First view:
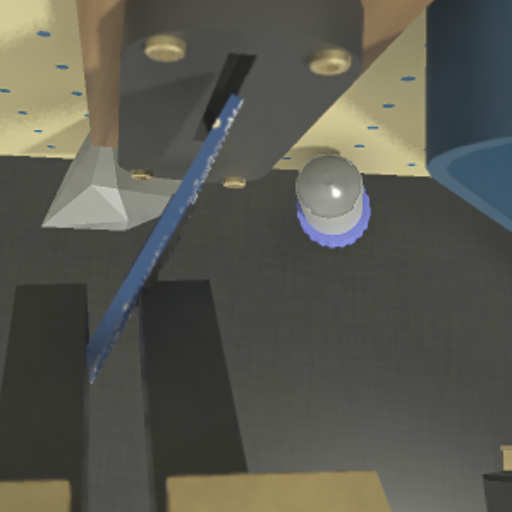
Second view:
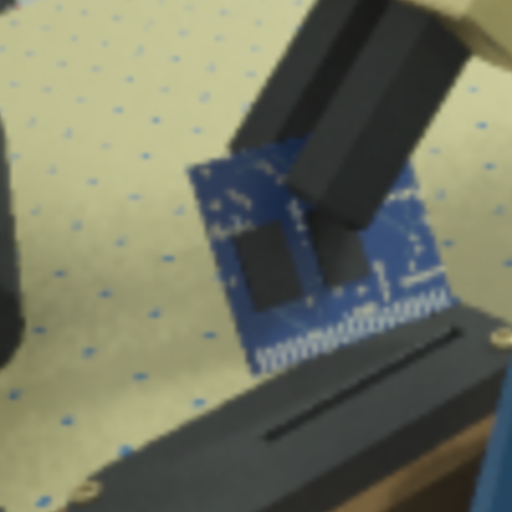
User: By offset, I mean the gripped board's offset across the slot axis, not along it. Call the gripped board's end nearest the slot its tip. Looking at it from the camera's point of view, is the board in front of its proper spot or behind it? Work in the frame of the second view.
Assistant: behind
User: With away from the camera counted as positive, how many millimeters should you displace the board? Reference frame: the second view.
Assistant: -1 mm
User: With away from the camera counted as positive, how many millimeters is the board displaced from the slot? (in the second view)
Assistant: 1 mm
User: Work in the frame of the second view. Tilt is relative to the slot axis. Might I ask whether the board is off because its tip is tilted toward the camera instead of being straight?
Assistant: Yes
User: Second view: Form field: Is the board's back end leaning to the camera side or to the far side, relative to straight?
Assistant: The back end leans 25° to the far side.
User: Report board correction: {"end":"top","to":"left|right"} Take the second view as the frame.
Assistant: {"end":"top","to":"right"}
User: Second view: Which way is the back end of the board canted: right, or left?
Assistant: It's canted left.
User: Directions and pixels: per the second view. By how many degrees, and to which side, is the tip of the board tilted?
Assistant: 7° to the right
